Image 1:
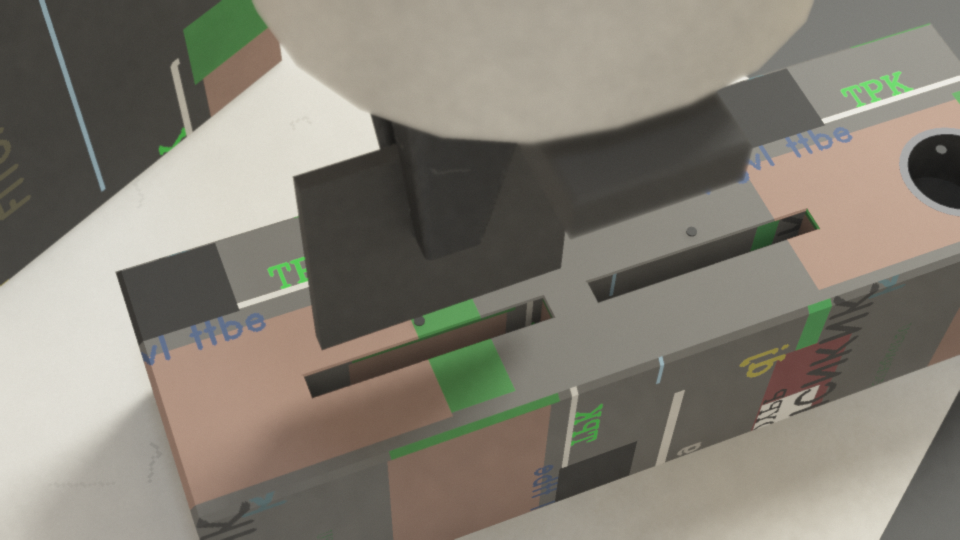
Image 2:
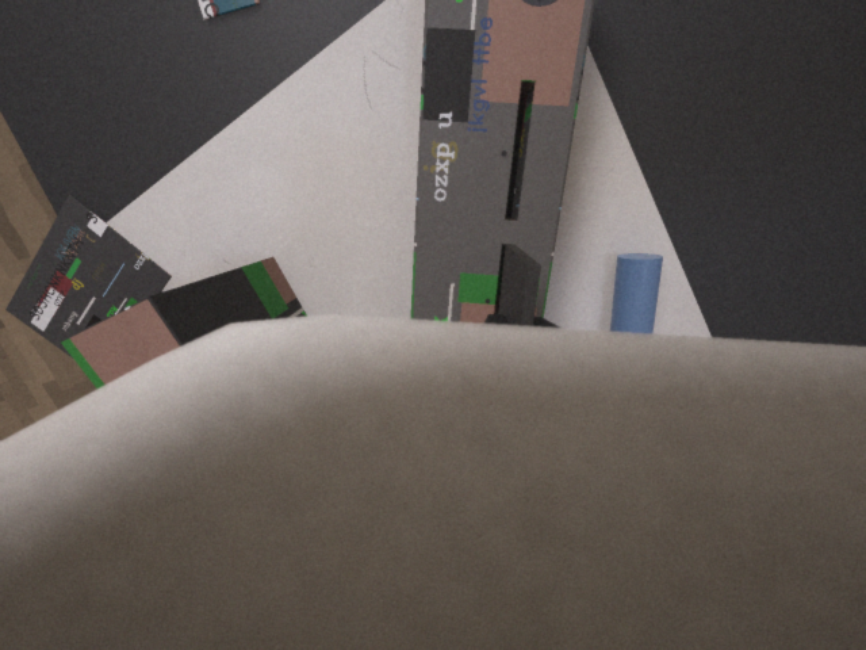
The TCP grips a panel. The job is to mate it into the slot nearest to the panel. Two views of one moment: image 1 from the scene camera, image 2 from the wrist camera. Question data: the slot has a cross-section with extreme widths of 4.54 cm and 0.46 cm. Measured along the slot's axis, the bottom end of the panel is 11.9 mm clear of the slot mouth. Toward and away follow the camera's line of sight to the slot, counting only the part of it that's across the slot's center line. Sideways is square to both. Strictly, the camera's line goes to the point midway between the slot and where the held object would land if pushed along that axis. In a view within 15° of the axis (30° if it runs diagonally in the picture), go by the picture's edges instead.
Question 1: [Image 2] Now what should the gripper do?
Shift the panel 2 mm to the far side. Then push it straight in.
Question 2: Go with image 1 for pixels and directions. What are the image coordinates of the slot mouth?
(430, 345)
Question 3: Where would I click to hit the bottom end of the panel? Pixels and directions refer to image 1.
(440, 302)
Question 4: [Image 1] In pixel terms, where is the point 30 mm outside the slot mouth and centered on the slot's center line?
(428, 249)
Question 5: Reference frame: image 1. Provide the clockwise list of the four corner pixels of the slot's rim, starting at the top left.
(303, 375), (542, 296), (553, 317), (311, 397)
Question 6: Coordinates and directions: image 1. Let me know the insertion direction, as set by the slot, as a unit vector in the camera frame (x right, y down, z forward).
[-0.02, 0.56, 0.83]
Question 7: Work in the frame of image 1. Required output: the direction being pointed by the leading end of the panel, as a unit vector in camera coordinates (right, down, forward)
[-0.02, 0.56, 0.83]
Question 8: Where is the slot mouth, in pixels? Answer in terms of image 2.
(501, 302)
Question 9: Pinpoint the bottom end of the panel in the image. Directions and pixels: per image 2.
(503, 304)
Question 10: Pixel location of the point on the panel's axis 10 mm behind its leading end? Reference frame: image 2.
(507, 311)
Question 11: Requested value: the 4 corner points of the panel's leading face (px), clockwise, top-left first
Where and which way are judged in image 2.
(505, 243), (514, 244), (501, 359), (493, 358)
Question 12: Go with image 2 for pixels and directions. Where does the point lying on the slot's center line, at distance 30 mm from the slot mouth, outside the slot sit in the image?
(511, 325)
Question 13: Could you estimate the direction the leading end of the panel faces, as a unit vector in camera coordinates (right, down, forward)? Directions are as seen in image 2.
[0.06, -0.31, 0.95]
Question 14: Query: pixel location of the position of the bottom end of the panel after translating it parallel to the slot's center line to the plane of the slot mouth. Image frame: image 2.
(500, 296)
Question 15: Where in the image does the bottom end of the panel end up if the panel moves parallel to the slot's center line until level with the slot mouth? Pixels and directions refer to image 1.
(440, 338)
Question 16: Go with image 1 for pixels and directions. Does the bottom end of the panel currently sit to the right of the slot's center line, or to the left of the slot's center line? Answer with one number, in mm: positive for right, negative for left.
2
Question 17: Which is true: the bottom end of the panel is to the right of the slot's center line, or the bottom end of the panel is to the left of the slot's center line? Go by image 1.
right
